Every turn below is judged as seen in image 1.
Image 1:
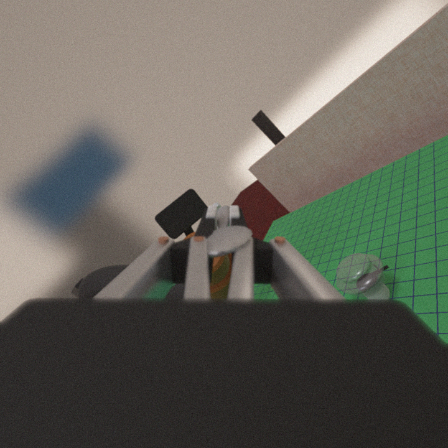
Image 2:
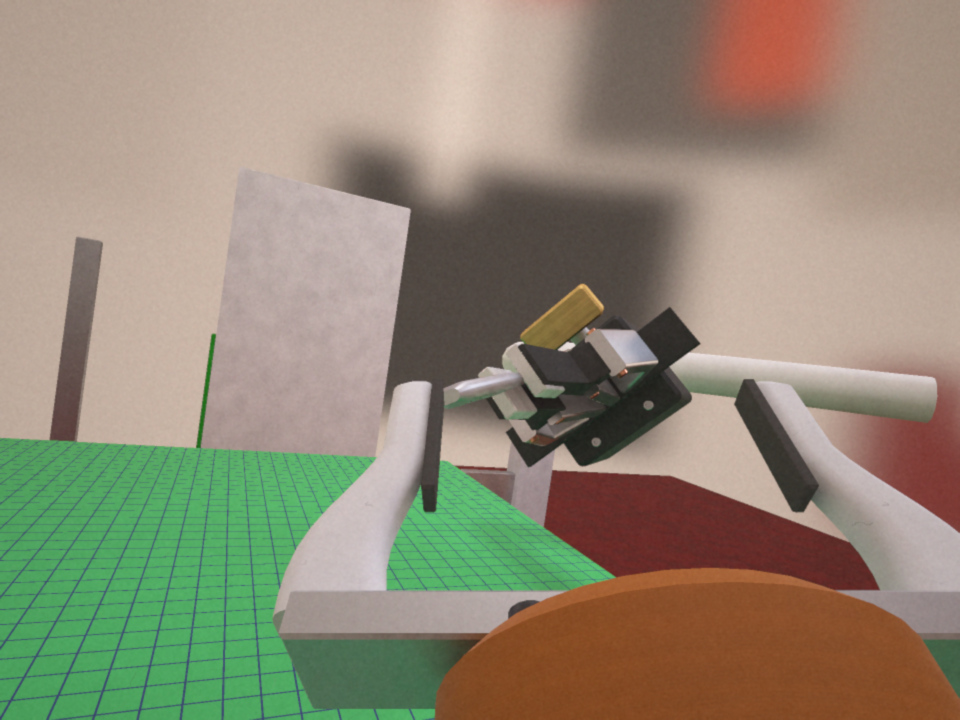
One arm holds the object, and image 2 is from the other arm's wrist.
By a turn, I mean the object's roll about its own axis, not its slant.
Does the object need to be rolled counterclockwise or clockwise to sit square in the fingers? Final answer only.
clockwise
